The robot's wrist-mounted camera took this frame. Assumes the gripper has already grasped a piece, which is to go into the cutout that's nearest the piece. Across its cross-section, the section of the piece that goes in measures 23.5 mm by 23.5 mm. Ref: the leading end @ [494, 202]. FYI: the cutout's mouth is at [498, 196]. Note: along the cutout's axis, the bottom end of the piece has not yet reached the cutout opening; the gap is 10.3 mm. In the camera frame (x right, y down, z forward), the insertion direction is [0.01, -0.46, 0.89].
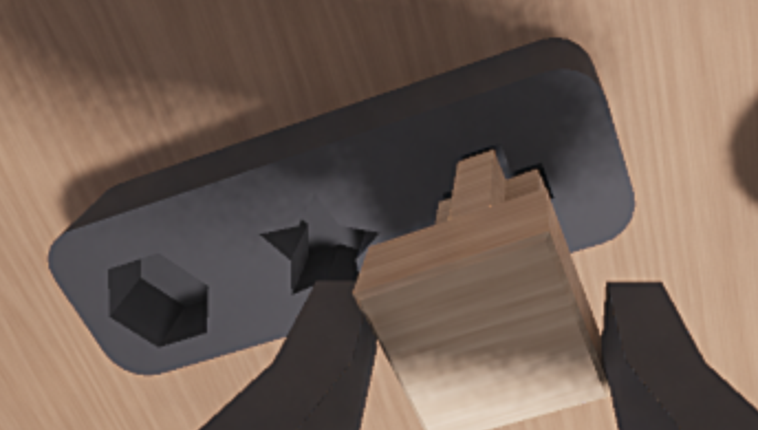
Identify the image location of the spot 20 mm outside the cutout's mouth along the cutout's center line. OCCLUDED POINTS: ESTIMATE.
[497, 234]
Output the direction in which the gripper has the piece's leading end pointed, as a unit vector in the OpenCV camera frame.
[0.03, -0.46, 0.89]
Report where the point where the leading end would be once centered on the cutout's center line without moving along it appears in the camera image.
[497, 214]
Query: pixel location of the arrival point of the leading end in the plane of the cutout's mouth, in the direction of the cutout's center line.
[494, 183]
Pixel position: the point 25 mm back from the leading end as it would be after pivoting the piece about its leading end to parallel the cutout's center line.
[493, 255]
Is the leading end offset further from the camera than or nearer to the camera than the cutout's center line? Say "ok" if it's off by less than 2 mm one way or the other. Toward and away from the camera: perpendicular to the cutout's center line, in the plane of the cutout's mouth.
Nearer
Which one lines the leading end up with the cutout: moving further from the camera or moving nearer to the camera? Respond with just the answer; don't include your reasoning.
Further
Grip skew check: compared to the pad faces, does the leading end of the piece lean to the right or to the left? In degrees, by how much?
2° right
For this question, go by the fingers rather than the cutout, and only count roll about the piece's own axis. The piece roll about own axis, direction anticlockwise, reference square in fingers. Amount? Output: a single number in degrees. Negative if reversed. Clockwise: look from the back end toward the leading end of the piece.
21
